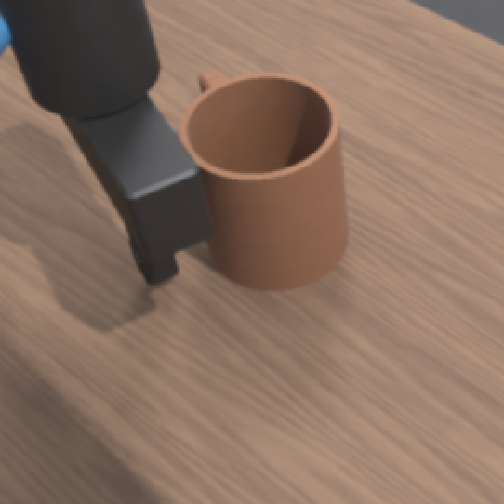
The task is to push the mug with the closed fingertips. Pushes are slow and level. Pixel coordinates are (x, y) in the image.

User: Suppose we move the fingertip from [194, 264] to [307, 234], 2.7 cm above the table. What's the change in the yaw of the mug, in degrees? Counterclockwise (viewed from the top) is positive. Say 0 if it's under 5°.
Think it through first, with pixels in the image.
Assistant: In the image, it goes mostly right.
The center of mass is at [266, 185]. Projected to the push's height, it's at [268, 195].
The push's line passes below the center of mass.
Pushing right, below the center of mass, turns it counterclockwise.
Answer: 41
